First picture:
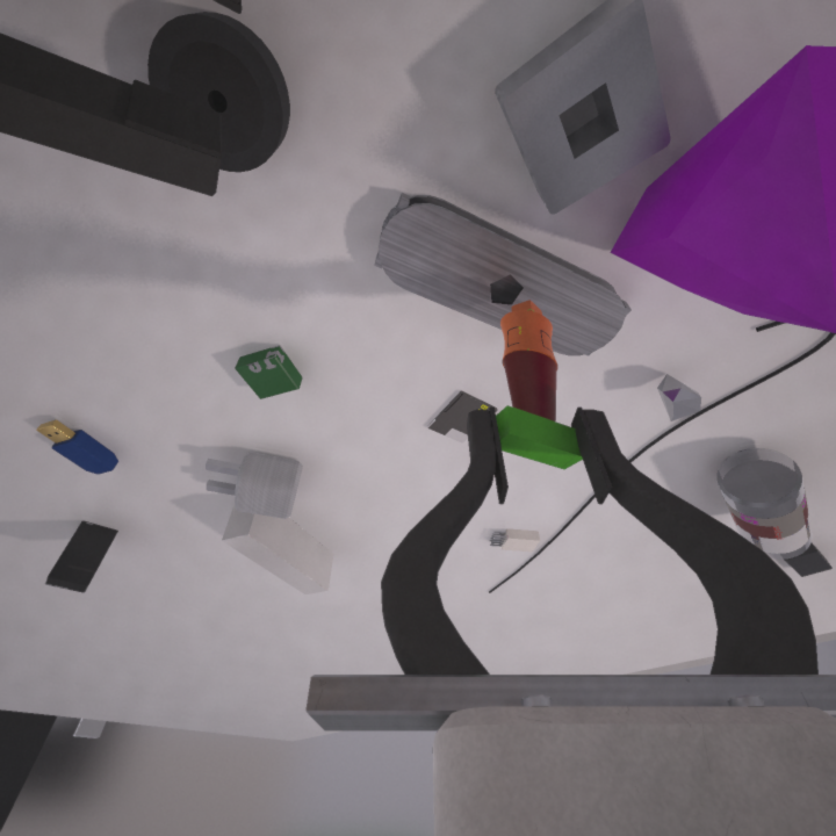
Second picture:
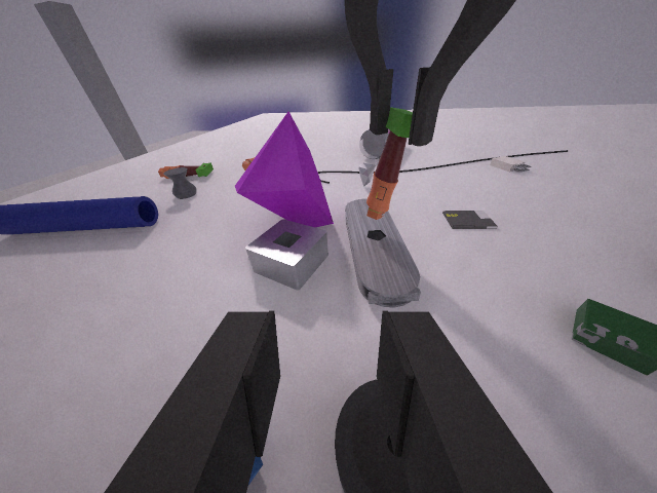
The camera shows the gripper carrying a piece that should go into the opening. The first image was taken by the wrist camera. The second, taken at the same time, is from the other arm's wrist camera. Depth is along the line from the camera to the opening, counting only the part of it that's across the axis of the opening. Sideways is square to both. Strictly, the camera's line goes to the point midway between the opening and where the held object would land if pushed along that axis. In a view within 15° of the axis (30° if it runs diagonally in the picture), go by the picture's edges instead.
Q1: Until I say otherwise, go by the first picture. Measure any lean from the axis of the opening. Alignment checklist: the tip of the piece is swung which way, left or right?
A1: right
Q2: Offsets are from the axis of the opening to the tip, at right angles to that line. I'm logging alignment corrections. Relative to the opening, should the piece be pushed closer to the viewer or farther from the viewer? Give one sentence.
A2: It should be pushed closer to the viewer.
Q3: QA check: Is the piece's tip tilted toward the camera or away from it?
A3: The tip is tilted 8° toward the camera.
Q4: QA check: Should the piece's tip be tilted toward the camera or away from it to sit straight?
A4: The tip should be tilted 8° away from the camera.
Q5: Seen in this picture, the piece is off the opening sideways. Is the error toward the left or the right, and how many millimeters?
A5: Toward the right, 5 mm
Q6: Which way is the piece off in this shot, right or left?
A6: It's off to the right.
